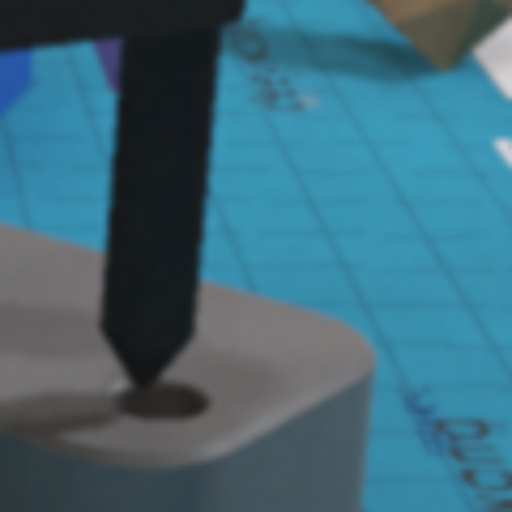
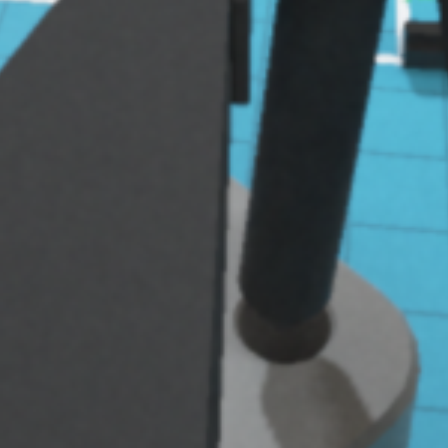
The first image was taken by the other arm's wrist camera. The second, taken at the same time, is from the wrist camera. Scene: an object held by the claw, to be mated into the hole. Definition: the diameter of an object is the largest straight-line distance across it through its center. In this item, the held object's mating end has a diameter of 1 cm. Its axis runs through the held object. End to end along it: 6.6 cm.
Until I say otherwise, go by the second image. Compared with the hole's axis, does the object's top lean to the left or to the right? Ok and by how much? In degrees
3° right
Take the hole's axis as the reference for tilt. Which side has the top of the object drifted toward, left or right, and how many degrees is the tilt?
Right, 3°
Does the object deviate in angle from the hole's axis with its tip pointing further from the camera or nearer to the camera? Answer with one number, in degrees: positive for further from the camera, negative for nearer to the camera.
0
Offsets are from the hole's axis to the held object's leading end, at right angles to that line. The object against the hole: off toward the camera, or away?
toward the camera
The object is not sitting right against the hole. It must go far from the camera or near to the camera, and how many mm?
Far from the camera, by 2 mm.
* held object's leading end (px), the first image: (142, 381)
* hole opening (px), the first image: (156, 399)
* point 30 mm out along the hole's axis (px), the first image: (175, 125)
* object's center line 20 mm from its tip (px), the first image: (157, 204)
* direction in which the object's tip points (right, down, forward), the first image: [-0.06, 0.91, 0.41]
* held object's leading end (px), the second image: (279, 321)
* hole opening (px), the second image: (284, 321)
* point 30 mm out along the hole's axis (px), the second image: (301, 113)
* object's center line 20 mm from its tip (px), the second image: (301, 186)
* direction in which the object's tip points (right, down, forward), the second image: [-0.11, 0.85, 0.52]
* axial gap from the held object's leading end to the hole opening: 2 mm
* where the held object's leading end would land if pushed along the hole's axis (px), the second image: (278, 332)
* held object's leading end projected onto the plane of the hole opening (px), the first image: (141, 397)
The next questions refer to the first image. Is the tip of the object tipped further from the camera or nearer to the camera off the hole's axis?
further
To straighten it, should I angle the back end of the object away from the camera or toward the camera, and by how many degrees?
Away from the camera, 3 degrees
